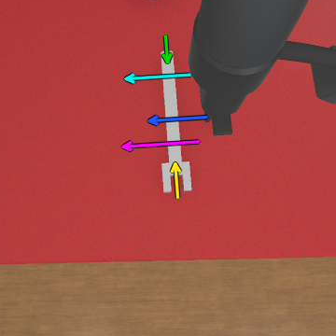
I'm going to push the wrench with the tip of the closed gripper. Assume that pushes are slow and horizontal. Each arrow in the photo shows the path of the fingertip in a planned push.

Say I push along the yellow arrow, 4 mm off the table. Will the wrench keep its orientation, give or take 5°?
Yes.
